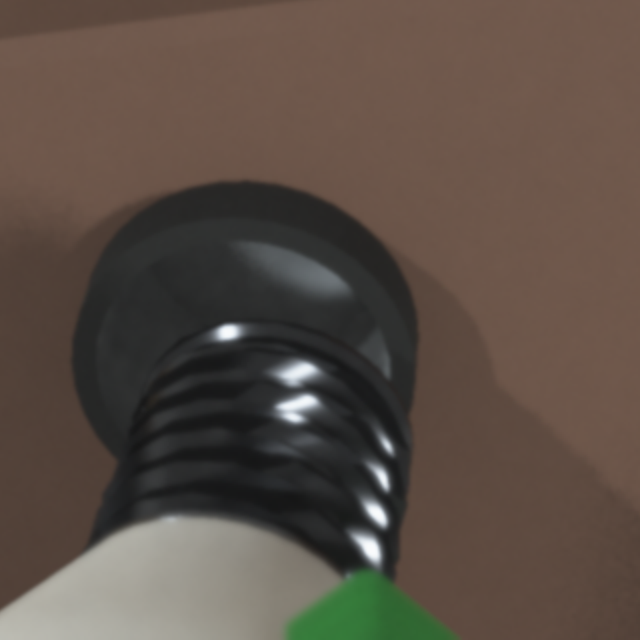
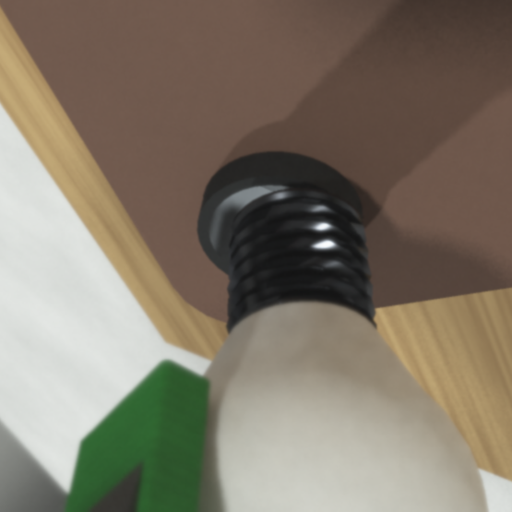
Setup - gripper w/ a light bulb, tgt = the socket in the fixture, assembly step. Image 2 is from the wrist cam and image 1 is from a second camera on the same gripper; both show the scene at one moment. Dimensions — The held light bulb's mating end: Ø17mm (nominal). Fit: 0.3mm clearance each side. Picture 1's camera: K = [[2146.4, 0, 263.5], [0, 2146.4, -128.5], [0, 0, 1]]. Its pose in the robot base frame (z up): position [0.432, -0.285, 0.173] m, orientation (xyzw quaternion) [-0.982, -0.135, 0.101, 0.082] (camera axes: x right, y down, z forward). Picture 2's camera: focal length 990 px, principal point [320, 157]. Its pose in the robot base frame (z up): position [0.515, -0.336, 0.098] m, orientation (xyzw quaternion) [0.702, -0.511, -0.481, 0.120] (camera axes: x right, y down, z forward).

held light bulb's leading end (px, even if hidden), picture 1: [277, 425]
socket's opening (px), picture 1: [242, 371]
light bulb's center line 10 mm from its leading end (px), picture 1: [245, 546]
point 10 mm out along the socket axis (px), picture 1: [222, 472]
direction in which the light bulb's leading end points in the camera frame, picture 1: [0.18, -0.44, 0.88]
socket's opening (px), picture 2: [278, 237]
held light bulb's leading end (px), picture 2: [297, 230]
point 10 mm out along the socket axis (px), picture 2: [270, 298]
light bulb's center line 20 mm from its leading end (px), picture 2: [303, 371]
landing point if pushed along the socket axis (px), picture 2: [298, 223]
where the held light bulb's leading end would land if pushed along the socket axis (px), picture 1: [279, 413]

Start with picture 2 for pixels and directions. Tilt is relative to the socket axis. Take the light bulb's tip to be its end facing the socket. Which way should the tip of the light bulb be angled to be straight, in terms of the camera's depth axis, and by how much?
Away from the camera, 3°

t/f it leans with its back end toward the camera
false

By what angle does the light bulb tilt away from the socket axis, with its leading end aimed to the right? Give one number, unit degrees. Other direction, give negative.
-8

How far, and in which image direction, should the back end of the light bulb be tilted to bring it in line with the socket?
8° to the left

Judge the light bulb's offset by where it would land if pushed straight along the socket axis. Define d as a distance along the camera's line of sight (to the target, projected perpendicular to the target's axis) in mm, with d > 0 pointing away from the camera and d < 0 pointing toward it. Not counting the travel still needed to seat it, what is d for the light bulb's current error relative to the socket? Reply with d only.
-2.9

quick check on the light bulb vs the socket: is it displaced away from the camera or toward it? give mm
toward the camera, 2.9 mm

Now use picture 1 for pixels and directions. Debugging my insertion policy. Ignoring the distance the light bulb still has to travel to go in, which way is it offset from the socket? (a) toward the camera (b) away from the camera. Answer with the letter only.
b

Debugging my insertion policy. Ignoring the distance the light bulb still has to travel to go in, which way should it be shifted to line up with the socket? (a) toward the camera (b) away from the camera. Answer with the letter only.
a
